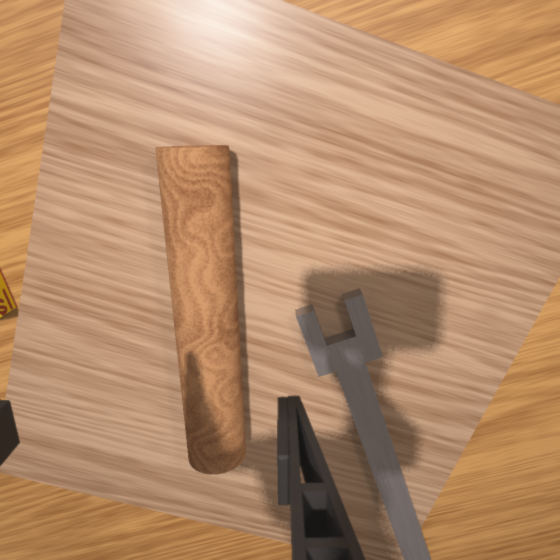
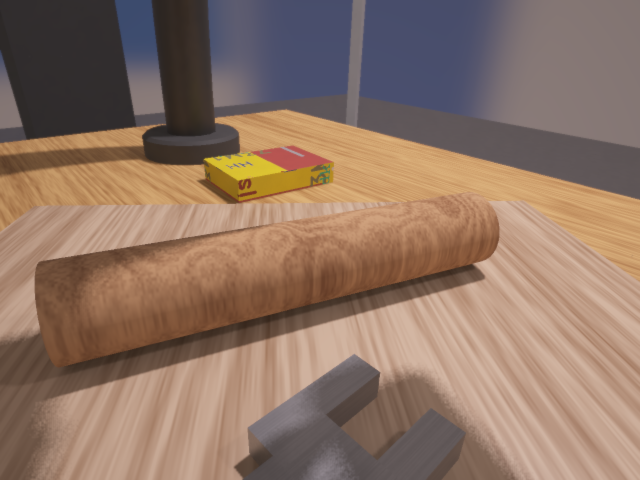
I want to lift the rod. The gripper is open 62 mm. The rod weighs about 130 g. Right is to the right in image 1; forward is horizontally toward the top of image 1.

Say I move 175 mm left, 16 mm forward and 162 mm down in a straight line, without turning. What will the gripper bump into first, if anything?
The deck of cards
